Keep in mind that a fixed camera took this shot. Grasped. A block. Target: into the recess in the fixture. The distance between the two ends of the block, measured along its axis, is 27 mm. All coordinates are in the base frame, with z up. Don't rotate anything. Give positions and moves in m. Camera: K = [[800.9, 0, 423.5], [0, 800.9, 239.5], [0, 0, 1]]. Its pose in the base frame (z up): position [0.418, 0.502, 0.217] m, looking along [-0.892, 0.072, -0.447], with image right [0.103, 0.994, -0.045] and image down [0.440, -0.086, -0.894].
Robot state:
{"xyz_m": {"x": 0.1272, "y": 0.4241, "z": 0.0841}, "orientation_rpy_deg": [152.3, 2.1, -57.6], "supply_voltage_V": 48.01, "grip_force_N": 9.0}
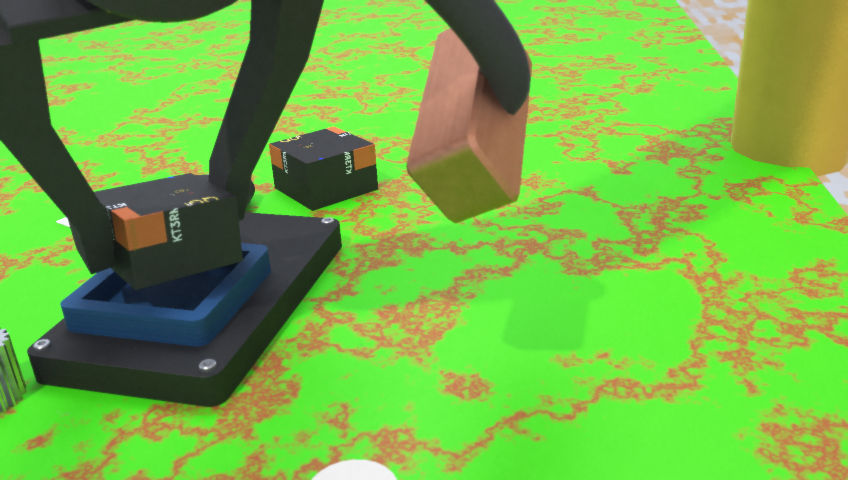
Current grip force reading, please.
9.0 N
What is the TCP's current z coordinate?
0.0841
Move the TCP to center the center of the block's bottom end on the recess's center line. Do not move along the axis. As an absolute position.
{"x": 0.1286, "y": 0.4231, "z": 0.0841}
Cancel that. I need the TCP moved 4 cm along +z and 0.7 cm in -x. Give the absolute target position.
{"x": 0.1202, "y": 0.4241, "z": 0.1241}
